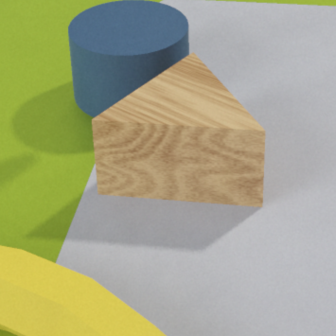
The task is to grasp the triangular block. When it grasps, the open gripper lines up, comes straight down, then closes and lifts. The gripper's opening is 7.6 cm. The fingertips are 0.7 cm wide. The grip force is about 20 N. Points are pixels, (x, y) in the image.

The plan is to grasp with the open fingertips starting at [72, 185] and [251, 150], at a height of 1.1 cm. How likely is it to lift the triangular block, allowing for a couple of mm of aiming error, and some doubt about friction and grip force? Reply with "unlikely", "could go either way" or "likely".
likely
